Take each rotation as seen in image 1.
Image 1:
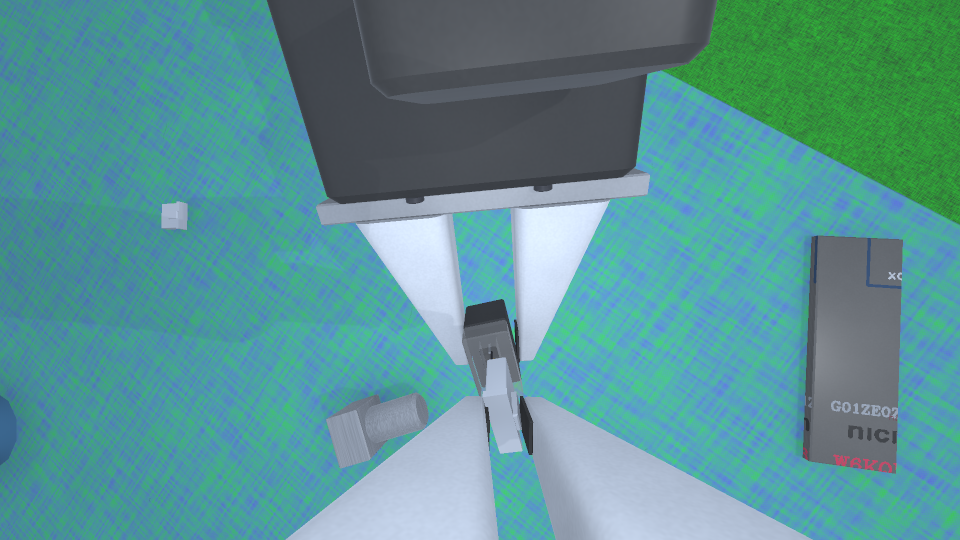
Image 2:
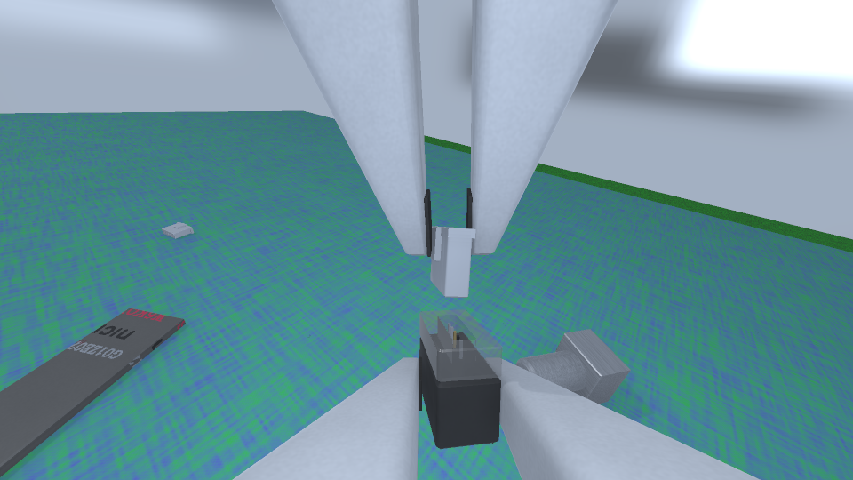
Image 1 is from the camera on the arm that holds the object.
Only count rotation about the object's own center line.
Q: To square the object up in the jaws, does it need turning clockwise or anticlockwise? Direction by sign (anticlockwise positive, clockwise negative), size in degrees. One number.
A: -15
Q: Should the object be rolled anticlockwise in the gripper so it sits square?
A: No
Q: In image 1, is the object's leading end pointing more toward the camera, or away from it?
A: Away
